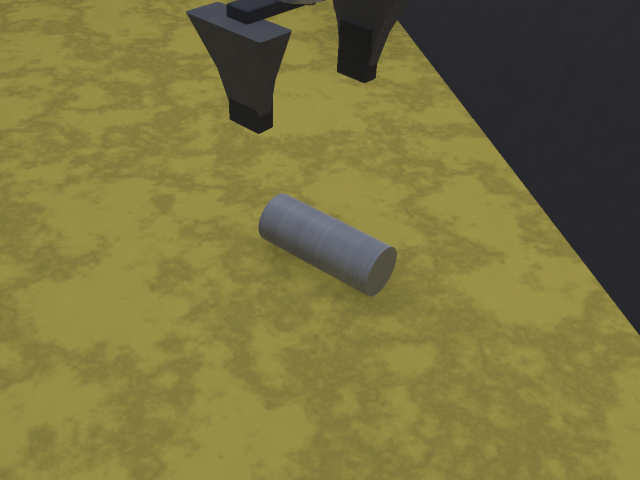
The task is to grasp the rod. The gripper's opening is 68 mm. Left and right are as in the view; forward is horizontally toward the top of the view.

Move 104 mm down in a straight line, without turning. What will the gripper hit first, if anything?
The table
